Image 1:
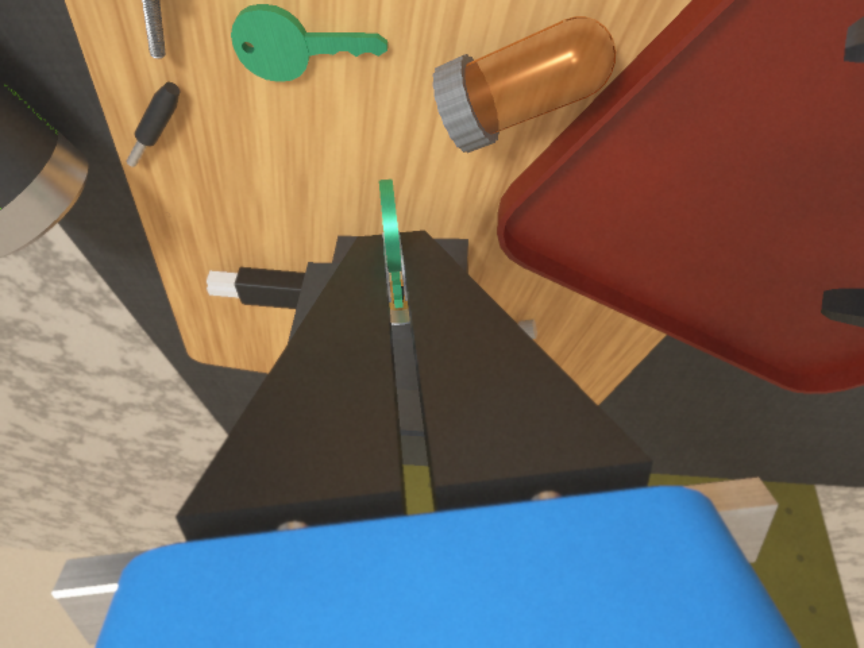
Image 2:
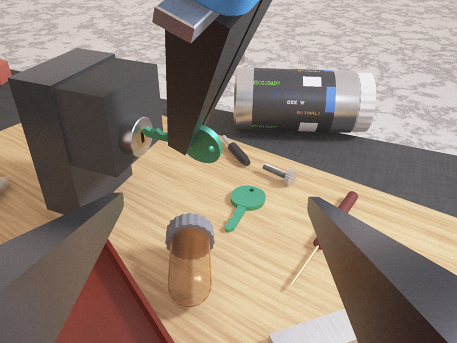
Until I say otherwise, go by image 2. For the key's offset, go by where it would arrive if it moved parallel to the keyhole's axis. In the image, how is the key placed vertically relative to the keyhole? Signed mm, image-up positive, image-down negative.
+4 mm
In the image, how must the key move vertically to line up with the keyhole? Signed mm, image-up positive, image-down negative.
-4 mm
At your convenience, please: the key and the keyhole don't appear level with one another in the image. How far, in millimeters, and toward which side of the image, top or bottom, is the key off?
Toward the top, 4 mm
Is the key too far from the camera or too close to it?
Too close to the camera, by 3 mm.
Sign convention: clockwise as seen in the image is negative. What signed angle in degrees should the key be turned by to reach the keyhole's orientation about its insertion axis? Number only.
-11
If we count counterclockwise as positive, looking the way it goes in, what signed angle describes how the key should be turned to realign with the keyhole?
-11°
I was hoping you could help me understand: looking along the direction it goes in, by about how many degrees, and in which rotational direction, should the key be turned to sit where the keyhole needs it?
11° clockwise
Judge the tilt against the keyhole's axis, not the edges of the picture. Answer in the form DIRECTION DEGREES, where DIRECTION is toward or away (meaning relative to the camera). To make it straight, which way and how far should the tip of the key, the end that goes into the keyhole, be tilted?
toward 2
